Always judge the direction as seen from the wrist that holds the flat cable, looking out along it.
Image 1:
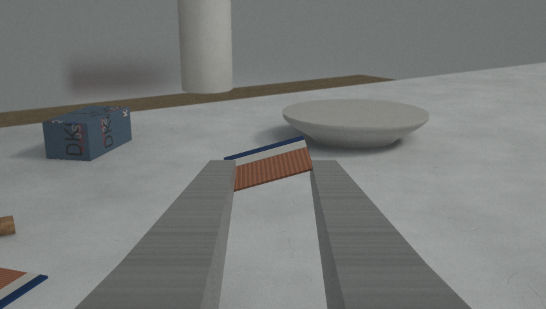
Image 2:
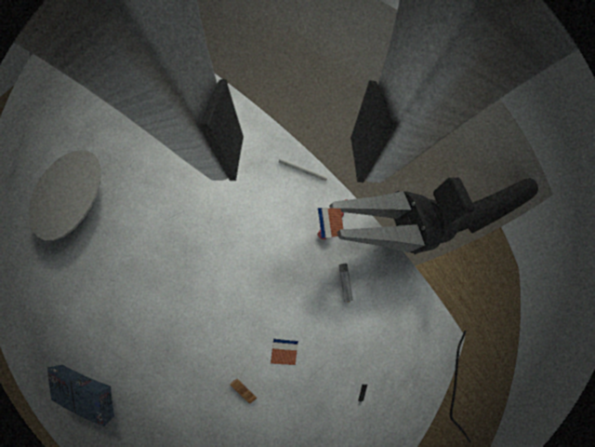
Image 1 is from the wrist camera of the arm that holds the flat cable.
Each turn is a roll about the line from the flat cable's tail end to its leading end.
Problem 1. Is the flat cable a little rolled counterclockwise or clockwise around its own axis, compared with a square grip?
counterclockwise
